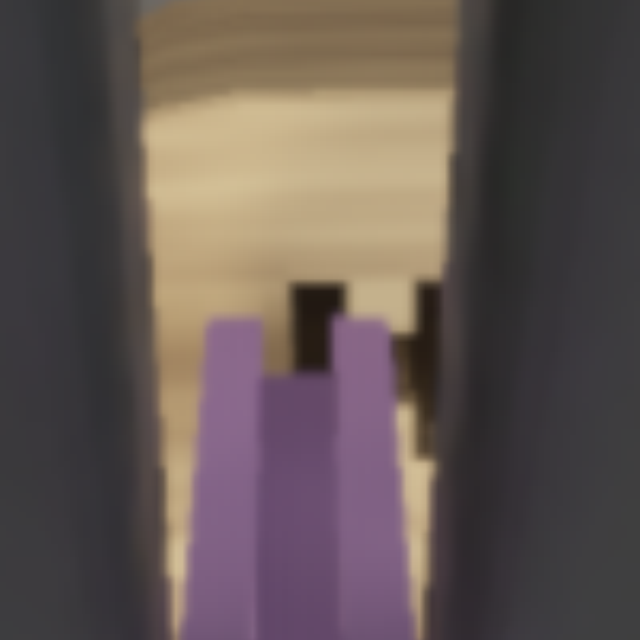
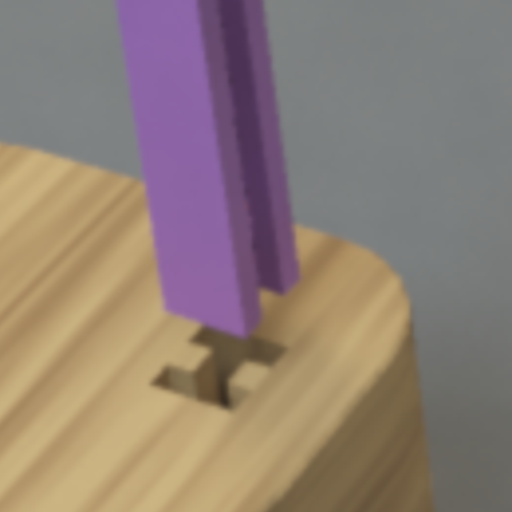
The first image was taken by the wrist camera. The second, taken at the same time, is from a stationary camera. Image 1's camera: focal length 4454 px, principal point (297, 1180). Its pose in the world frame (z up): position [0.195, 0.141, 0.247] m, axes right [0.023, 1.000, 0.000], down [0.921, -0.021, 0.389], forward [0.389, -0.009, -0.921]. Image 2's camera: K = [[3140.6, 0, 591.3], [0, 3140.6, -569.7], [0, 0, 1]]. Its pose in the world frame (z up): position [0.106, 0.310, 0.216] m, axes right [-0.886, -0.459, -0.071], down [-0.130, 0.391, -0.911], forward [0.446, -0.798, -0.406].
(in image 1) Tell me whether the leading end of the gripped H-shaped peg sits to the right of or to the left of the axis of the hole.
left
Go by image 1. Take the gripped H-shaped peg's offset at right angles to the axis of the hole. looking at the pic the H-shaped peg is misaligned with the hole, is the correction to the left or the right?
to the right
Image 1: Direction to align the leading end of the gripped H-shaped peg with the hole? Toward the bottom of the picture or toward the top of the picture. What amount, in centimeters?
up, 0.07 cm
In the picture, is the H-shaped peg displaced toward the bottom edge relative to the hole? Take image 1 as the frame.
Yes
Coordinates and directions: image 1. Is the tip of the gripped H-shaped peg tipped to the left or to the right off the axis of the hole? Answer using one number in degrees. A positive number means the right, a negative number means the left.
0
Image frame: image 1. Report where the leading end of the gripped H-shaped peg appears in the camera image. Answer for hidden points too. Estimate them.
(297, 405)
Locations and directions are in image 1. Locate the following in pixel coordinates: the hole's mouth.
(381, 371)
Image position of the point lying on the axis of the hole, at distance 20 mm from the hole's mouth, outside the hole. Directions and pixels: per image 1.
(389, 474)
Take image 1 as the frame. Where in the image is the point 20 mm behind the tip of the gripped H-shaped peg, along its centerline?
(297, 513)
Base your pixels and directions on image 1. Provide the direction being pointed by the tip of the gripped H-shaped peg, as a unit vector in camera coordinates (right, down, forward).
[0.00, -0.39, 0.92]
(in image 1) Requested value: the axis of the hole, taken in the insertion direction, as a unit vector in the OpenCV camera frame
[0.00, -0.39, 0.92]
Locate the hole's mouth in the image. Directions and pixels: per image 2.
(219, 366)
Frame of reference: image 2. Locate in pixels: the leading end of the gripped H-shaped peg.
(233, 299)
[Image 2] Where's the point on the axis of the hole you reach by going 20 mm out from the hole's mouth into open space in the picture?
(190, 172)
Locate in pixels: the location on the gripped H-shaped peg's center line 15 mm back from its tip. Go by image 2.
(212, 154)
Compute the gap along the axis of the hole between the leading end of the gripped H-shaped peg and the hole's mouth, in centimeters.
0.38 cm
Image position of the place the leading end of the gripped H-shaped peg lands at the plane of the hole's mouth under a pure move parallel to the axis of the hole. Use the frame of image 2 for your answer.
(238, 334)
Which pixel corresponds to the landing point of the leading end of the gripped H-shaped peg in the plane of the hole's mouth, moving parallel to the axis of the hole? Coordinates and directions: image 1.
(297, 387)
